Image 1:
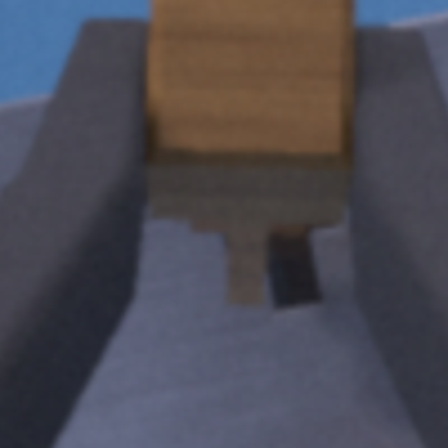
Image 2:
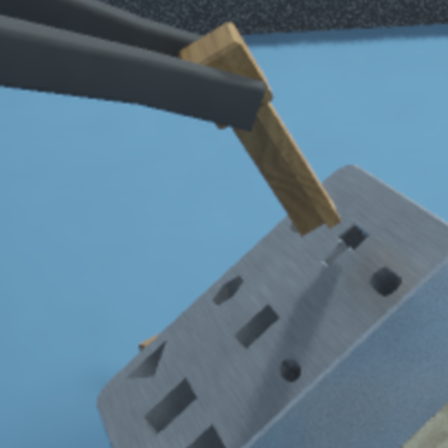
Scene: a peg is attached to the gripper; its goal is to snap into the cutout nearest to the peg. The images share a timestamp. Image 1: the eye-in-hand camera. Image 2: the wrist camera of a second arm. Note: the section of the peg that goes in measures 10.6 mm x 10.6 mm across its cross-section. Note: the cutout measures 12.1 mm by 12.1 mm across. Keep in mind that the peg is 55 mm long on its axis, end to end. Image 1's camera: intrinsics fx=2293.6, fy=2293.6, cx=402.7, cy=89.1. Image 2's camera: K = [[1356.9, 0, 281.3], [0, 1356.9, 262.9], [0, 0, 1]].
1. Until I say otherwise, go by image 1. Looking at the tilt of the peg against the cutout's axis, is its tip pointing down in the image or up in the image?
down

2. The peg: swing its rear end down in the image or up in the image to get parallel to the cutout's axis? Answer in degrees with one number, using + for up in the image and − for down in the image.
-9.2

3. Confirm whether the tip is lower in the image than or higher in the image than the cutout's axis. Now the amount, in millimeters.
lower, 1 mm

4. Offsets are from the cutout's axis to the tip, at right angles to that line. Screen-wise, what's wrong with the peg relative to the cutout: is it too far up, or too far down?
It's too far down on the screen.

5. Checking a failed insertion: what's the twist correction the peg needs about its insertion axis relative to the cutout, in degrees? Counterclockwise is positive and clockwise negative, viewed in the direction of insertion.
11.6°

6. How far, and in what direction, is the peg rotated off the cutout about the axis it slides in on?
11.6 degrees clockwise

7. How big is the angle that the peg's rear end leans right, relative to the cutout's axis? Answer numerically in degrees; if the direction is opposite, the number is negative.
6.6

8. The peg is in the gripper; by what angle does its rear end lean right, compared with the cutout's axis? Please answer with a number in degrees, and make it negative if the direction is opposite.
6.6
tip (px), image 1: [246, 250]
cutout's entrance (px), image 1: [286, 246]
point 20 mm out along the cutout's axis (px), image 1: [265, 227]
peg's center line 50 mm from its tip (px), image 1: [251, 84]
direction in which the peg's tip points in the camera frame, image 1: [-0.07, 0.31, 0.95]
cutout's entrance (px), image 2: [342, 246]
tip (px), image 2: [319, 223]
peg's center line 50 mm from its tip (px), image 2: [216, 62]
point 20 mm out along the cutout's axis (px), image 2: [292, 189]
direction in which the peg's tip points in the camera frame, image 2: [0.48, 0.72, 0.49]
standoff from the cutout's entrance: 8 mm
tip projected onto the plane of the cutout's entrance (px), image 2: [337, 244]
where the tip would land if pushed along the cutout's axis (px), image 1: [255, 257]

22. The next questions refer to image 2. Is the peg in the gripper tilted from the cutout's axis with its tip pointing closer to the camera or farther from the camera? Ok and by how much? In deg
farther, 8.0°
